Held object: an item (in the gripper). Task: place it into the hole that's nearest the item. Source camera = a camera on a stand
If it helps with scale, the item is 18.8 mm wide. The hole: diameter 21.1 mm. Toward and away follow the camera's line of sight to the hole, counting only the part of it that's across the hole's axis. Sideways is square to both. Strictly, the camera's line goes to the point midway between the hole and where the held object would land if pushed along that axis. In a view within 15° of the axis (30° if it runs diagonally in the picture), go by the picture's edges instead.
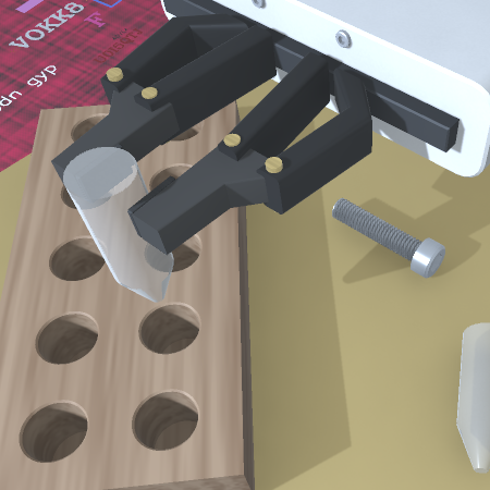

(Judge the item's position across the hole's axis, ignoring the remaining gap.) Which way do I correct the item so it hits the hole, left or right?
left
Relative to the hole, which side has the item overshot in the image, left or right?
Right
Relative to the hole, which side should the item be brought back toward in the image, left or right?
Left
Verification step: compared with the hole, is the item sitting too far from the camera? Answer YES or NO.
NO
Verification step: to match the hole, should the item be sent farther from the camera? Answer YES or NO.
YES
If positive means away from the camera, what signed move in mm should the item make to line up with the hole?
+2.4 mm
